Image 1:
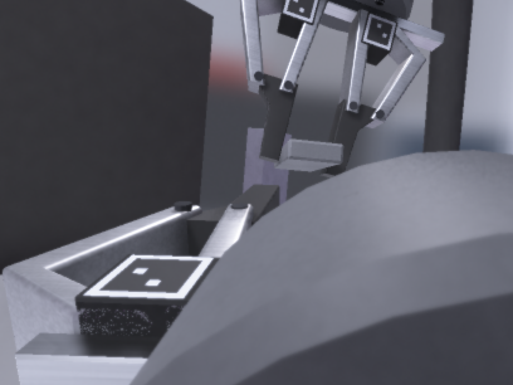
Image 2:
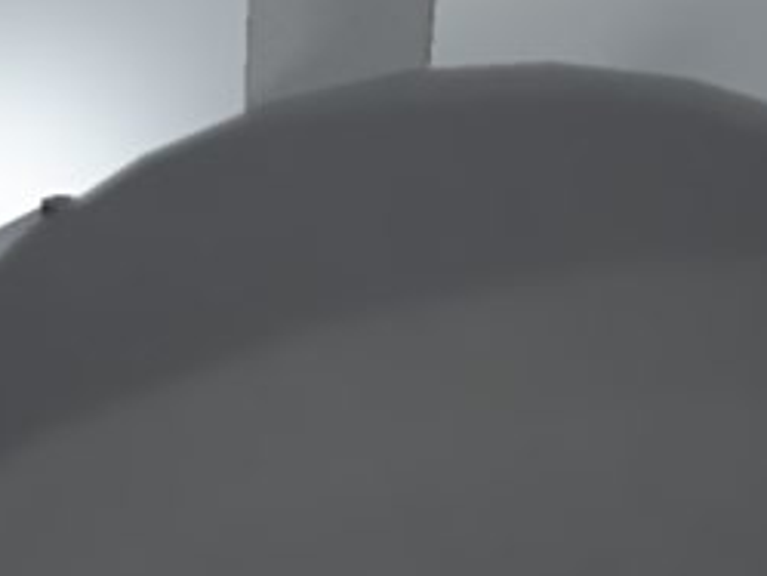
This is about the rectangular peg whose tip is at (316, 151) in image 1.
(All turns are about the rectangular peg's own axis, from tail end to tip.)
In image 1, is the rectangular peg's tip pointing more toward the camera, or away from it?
Toward
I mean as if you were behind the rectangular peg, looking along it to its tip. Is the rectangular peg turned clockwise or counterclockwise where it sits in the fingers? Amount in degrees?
10° clockwise
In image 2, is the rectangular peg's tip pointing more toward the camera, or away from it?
Away
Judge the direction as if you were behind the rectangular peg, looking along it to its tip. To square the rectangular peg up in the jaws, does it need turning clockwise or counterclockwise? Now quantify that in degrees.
10° counterclockwise
